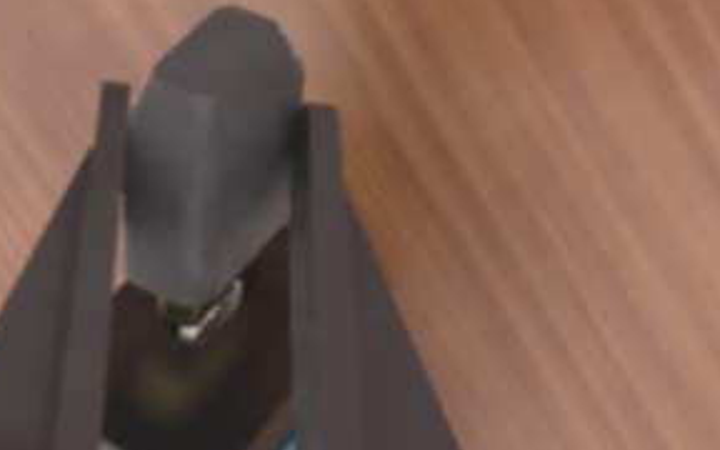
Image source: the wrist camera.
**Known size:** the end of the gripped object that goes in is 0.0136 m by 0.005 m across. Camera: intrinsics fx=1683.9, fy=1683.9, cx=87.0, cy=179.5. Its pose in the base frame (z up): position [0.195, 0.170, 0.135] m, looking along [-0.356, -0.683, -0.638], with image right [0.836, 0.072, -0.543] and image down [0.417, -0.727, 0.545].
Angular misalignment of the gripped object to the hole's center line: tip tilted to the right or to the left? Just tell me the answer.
Right
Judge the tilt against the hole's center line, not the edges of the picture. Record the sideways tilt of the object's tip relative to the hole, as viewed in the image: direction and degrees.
Right, 6°
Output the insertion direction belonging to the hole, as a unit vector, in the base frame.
[0.00, -1.00, 0.00]
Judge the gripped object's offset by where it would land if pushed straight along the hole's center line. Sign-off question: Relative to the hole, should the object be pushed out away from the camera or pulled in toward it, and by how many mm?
Out away from the camera, 2.0 mm
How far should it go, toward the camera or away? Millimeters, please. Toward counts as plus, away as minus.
-2.0 mm
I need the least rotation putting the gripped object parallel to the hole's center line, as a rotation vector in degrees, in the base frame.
[-2, 0, -5]
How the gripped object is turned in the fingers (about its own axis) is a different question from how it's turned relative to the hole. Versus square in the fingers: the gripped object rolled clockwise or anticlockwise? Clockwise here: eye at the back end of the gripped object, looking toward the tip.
Clockwise
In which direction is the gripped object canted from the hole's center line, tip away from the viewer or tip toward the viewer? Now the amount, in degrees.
0°
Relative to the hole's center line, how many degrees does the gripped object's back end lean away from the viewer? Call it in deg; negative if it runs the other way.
0
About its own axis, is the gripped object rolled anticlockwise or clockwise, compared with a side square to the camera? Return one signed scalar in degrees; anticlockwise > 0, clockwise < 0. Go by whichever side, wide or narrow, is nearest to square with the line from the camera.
-31
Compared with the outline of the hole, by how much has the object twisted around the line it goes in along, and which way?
Clockwise, 3°.
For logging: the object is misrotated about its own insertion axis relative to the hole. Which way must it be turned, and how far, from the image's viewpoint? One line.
counterclockwise 3 degrees
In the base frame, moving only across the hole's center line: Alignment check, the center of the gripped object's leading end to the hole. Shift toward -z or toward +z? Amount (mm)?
-z, 2.2 mm
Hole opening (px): (213, 297)
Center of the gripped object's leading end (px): (208, 285)
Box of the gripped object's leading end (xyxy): [151, 238, 263, 335]
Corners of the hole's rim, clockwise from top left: (224, 248), (267, 270), (202, 349), (157, 326)
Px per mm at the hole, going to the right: 9.5
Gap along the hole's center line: 3.8 mm
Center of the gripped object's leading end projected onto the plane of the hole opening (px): (204, 309)
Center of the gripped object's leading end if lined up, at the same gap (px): (218, 272)
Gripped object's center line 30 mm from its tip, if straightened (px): (248, 60)
